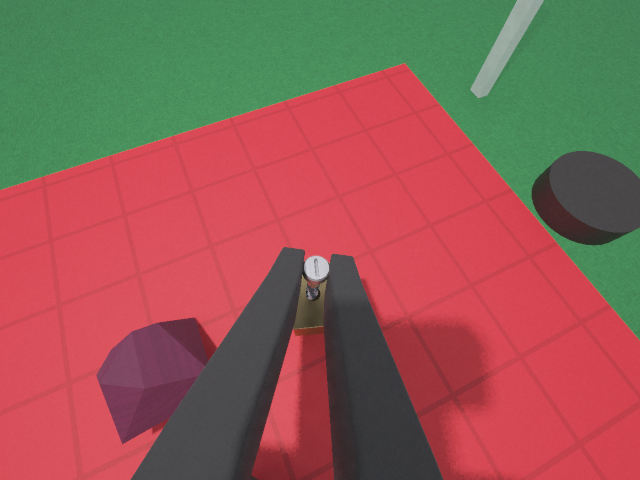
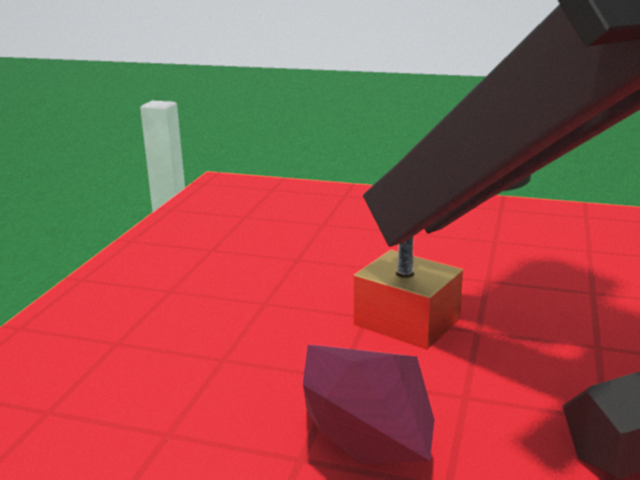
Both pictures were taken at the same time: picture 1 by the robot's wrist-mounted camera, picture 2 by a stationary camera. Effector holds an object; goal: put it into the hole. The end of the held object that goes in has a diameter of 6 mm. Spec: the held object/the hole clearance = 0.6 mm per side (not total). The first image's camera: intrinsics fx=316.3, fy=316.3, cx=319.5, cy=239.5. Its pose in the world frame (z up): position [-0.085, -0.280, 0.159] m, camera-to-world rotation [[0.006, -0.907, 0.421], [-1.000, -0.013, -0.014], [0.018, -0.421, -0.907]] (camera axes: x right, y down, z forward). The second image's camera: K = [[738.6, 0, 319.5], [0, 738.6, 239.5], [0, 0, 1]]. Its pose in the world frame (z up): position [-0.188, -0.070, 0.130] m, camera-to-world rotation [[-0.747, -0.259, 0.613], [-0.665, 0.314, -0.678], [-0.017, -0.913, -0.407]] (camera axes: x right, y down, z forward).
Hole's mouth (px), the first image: (313, 293)
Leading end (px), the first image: (311, 294)
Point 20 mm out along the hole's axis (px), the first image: (313, 281)
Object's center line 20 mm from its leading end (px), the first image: (314, 280)
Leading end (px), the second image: (405, 271)
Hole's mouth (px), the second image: (405, 273)
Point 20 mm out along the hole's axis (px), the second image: (406, 225)
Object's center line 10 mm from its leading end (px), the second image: (405, 247)
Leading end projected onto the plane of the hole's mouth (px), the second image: (405, 275)
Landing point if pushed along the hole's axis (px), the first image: (311, 295)
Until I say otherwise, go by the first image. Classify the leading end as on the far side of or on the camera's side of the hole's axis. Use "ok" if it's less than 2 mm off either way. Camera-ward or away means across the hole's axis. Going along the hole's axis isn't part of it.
ok
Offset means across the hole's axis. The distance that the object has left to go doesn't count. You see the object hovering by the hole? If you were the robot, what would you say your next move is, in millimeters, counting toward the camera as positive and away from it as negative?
-0.7 mm
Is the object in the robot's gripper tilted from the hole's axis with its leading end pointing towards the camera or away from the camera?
Towards
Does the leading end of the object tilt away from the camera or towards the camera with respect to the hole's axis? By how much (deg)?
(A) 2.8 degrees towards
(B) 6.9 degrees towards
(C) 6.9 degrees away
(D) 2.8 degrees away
A
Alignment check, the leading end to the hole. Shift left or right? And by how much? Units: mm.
0.9 mm right
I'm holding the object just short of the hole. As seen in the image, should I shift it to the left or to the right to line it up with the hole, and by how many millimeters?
To the right, 0.9 mm
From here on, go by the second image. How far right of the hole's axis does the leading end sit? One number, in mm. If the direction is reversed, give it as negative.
0.1
